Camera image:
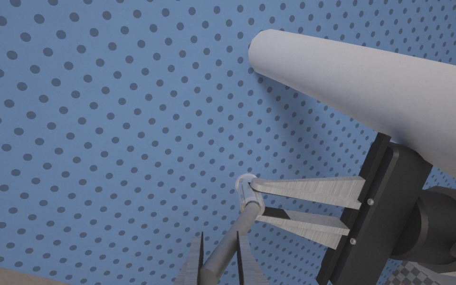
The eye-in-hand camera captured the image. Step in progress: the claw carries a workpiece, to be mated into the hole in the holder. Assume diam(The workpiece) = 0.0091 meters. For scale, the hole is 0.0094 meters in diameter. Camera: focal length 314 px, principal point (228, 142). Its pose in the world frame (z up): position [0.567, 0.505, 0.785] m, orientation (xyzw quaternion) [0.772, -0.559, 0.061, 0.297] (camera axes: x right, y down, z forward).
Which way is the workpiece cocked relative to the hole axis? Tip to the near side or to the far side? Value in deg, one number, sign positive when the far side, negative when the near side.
10
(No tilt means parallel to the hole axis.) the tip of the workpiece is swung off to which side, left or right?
right
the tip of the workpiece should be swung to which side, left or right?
left
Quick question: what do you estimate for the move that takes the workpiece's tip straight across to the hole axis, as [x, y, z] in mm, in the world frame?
[0.0, 0.0, 0.0]
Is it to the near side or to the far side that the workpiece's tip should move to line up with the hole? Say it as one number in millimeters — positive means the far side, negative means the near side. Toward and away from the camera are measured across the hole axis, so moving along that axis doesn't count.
0.0
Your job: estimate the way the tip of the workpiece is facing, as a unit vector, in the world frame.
[0.05, -0.72, -0.69]
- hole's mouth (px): (252, 208)
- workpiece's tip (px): (252, 209)
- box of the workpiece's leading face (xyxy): [246, 202, 259, 216]
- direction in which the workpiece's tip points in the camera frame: [0.32, -0.17, 0.93]
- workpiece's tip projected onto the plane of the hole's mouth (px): (252, 208)
